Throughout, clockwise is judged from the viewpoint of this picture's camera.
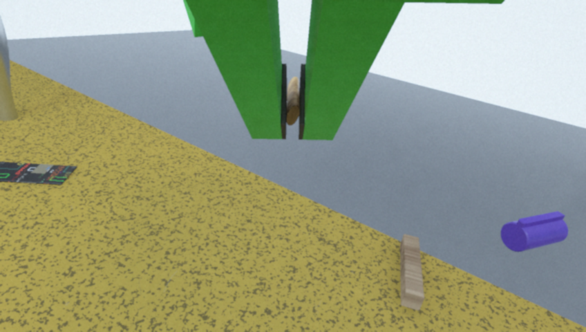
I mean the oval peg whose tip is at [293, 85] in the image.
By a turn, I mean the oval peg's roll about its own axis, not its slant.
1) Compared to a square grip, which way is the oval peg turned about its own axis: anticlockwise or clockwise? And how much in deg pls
18° clockwise
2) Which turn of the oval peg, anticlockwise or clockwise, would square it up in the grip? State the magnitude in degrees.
18° anticlockwise
